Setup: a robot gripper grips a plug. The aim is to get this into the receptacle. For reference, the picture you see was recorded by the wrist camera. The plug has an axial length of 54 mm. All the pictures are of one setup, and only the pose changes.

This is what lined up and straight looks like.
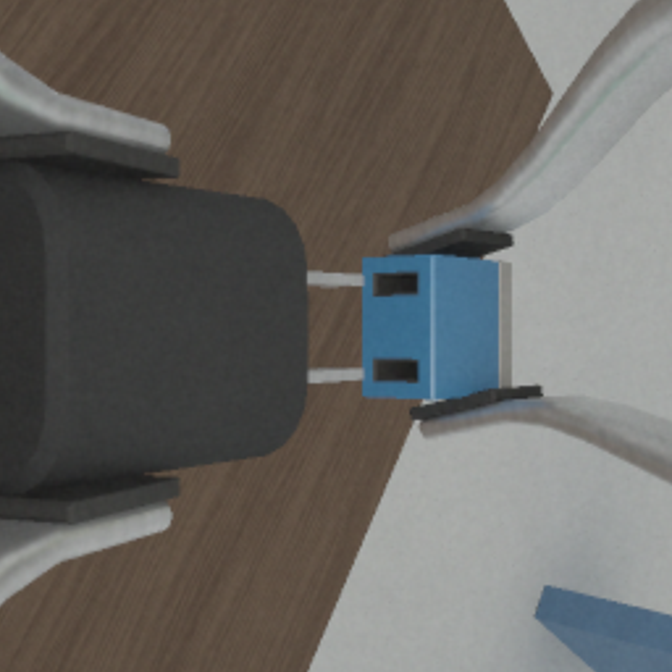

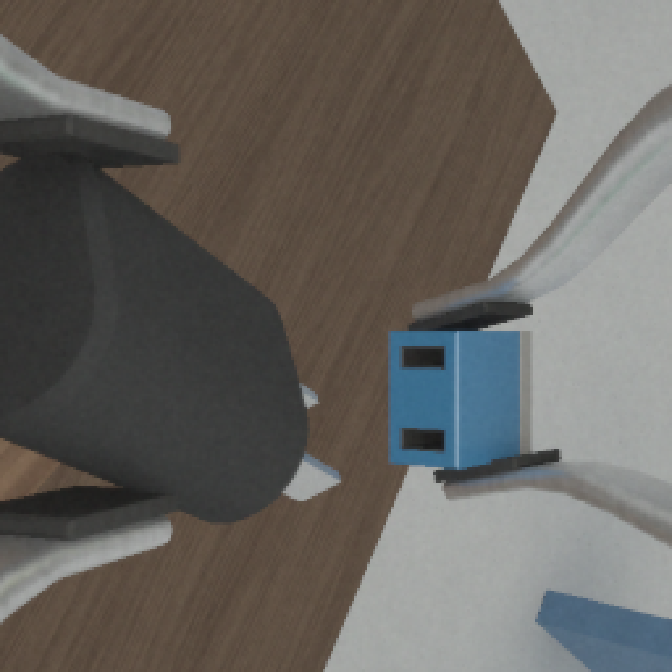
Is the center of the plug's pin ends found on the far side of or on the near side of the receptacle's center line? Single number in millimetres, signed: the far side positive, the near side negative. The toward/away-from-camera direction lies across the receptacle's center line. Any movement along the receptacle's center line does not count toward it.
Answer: 3.6

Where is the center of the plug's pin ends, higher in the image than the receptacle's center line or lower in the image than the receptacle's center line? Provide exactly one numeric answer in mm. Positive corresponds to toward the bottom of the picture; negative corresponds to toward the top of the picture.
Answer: 4.9

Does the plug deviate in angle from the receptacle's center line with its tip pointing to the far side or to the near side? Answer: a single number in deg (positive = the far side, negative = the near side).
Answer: 10

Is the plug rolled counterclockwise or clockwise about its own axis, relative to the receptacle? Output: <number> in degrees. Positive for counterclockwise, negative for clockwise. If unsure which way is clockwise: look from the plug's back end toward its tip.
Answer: 32

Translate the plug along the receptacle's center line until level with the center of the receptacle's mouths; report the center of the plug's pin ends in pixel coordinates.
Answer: (407, 432)

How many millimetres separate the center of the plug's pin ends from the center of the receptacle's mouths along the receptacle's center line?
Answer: 23.0 mm

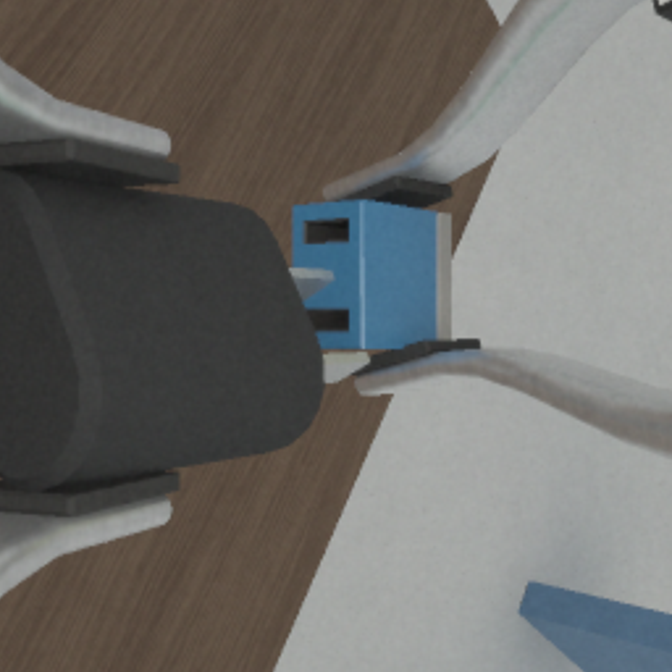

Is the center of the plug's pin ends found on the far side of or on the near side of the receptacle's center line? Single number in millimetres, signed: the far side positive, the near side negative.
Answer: -4.1

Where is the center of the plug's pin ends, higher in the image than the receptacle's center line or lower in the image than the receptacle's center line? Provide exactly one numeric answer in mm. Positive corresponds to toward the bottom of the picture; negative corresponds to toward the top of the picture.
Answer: 7.0

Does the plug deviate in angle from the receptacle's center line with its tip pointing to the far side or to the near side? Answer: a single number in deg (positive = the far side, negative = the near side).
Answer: 2

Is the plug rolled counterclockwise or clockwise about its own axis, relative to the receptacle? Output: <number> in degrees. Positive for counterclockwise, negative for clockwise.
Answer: 27

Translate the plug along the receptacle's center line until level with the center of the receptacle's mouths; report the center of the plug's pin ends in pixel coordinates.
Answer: (346, 326)

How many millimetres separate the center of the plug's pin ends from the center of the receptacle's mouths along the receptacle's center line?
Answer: 2.5 mm

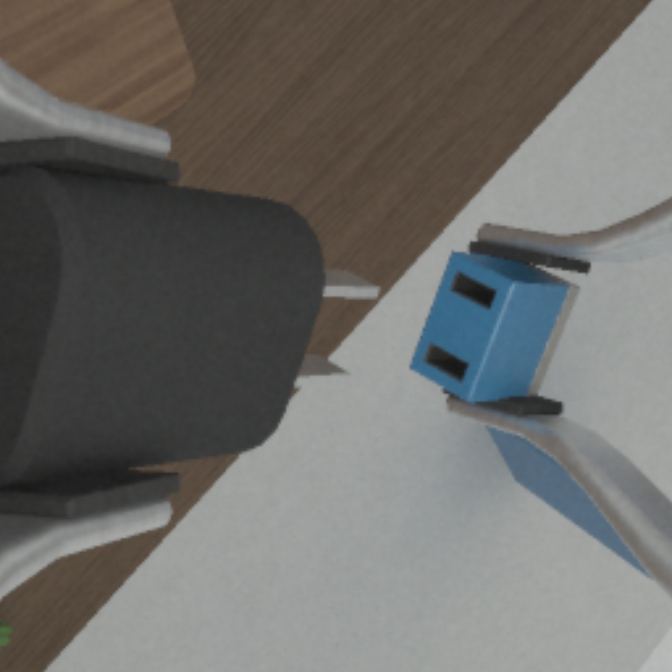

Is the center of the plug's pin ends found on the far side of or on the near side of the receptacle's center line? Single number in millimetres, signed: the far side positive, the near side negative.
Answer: -0.2

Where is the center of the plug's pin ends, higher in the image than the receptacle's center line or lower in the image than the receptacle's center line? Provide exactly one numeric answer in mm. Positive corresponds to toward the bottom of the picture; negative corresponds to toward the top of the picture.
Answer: 0.1

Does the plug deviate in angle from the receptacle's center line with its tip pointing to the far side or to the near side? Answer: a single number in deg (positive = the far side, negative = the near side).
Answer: 0

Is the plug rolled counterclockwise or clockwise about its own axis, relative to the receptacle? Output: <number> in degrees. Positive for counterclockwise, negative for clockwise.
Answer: 0

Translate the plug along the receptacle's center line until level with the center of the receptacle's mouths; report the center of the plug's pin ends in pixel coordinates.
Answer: (460, 327)

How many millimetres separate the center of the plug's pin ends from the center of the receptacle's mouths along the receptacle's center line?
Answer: 28.6 mm

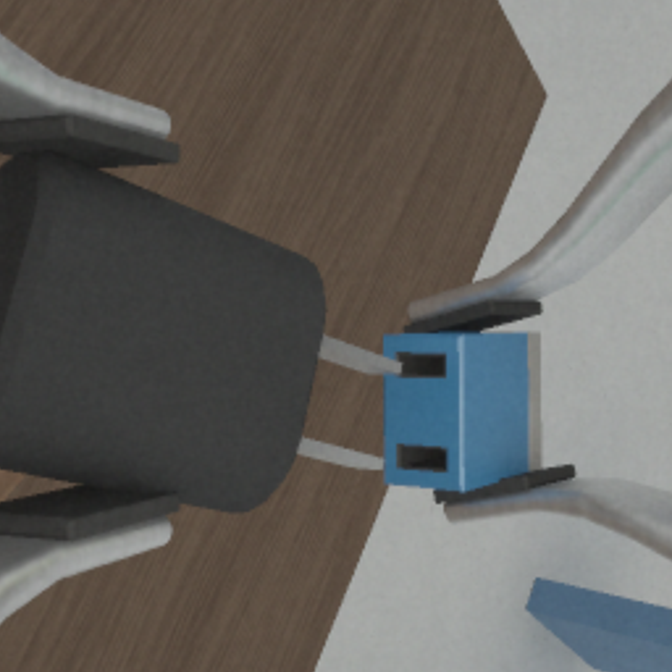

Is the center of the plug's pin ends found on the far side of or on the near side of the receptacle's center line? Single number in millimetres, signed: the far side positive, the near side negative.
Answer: 2.3

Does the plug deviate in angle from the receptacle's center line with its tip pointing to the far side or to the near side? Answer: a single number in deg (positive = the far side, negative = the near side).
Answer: -10

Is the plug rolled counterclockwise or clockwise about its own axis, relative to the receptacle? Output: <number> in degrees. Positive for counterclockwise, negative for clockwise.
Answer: 0

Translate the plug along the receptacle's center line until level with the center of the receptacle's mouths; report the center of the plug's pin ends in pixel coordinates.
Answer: (407, 411)

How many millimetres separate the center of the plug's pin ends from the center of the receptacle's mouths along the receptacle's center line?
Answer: 6.8 mm

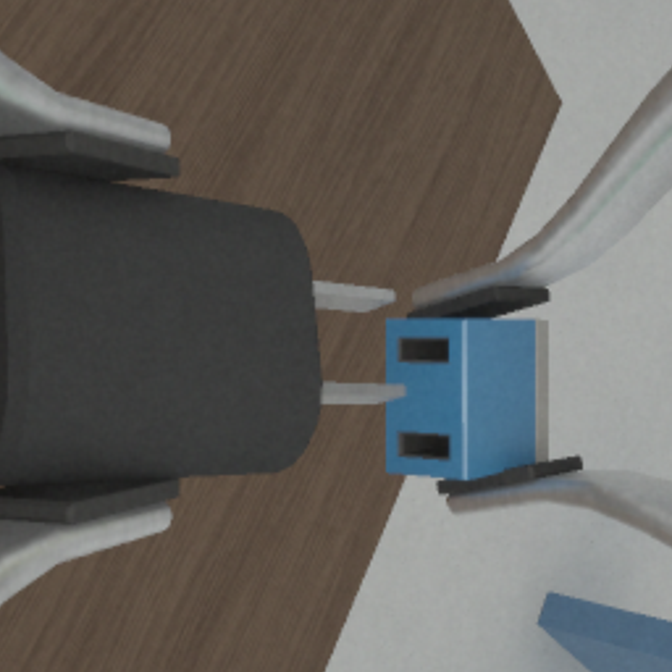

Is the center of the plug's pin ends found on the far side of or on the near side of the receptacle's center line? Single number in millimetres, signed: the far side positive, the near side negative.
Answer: 3.7

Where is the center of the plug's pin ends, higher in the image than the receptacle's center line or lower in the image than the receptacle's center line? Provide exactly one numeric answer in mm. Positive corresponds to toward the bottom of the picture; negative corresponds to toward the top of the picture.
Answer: -7.0

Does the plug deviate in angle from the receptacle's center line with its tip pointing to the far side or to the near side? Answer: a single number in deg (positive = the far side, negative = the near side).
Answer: -12

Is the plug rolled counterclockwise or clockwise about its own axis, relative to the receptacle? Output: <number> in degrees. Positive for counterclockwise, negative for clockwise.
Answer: 13

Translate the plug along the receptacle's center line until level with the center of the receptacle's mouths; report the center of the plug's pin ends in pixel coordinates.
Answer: (397, 347)

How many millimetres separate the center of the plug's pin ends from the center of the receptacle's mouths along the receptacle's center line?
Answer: 2.5 mm

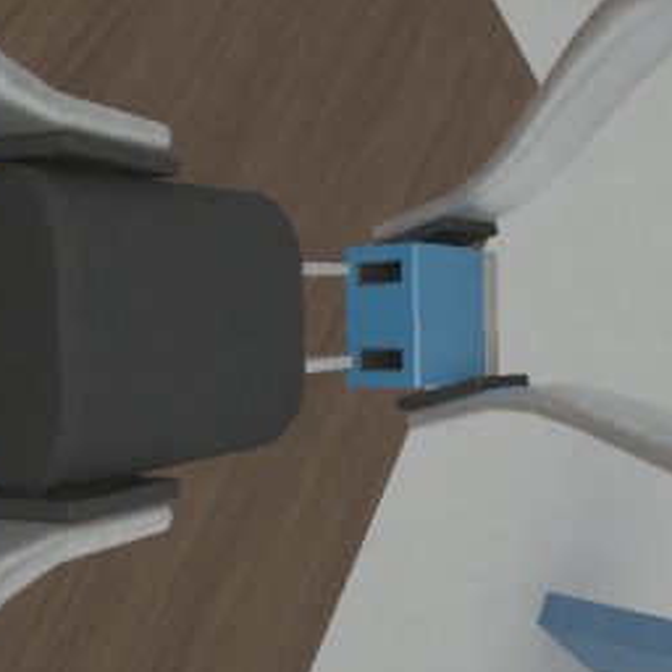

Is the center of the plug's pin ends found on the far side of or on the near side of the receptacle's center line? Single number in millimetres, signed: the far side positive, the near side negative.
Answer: 0.6

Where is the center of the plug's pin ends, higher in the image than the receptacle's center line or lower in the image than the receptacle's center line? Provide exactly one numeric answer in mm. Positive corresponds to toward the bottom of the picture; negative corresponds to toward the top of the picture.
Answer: 0.0

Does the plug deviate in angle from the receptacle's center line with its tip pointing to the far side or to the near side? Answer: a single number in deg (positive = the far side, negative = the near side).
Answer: 4

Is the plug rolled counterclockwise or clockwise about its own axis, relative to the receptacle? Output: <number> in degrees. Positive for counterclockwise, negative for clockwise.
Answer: -1

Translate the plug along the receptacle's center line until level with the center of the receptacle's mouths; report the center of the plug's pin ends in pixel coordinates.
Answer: (376, 316)

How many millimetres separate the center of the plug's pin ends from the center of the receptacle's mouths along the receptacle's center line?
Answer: 9.9 mm

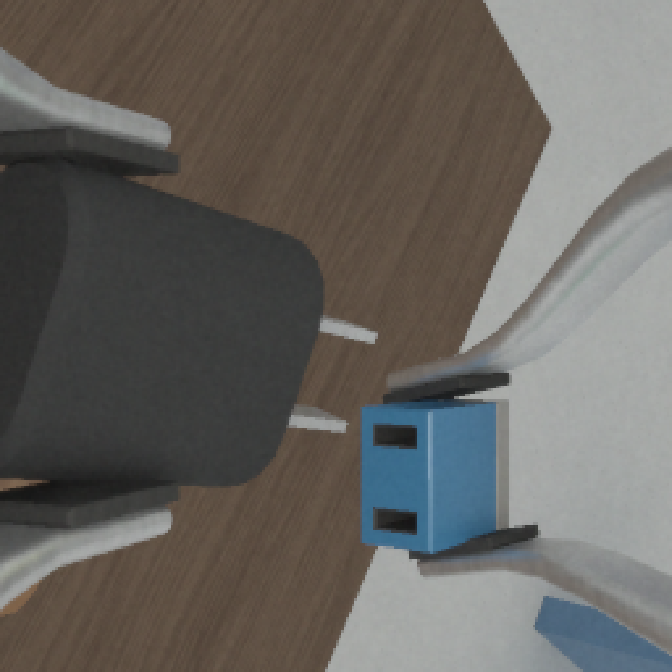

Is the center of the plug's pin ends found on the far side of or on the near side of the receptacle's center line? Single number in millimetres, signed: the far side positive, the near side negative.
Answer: -4.4

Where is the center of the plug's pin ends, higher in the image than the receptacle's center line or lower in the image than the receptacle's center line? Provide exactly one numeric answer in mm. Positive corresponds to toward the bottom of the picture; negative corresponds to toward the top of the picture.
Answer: -15.4

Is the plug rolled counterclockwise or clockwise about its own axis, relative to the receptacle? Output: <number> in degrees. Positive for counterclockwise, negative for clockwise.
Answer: -16

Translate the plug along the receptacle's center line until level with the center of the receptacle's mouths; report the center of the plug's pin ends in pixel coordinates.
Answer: (404, 372)

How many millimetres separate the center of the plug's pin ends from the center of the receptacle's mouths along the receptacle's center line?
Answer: 13.9 mm
